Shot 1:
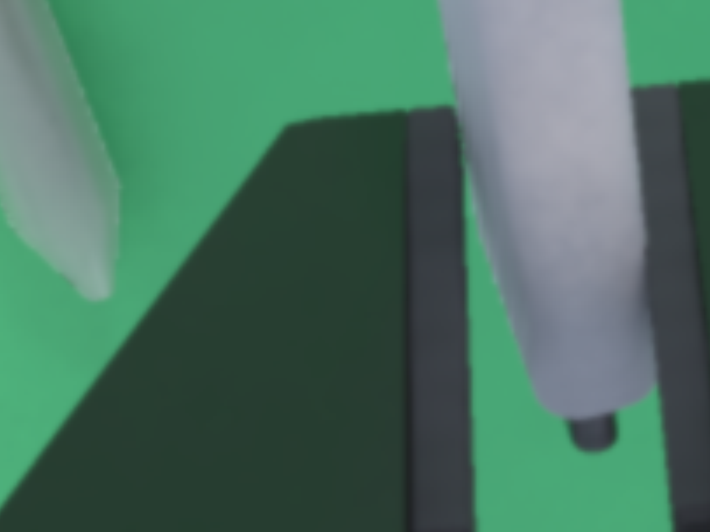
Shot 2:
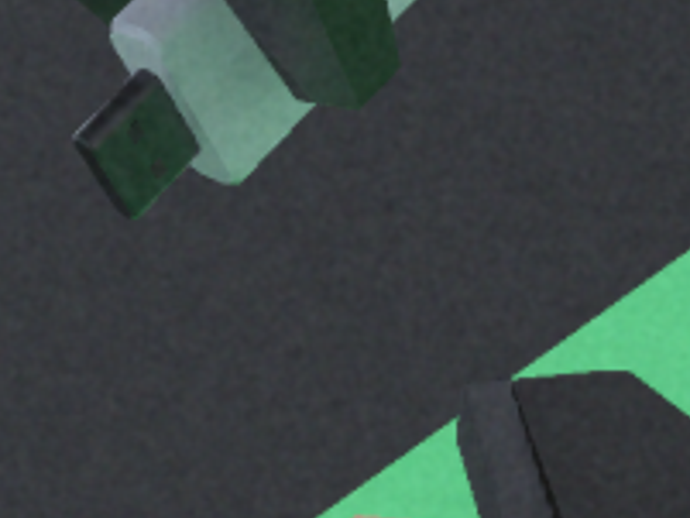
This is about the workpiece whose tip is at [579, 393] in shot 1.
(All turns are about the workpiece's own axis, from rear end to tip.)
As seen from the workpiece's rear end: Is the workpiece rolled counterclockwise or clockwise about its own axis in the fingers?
counterclockwise

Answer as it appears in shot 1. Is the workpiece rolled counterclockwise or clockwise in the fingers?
counterclockwise

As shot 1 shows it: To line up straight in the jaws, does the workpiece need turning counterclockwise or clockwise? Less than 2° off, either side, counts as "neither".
clockwise

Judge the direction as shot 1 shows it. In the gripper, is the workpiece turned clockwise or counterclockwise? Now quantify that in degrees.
12° counterclockwise
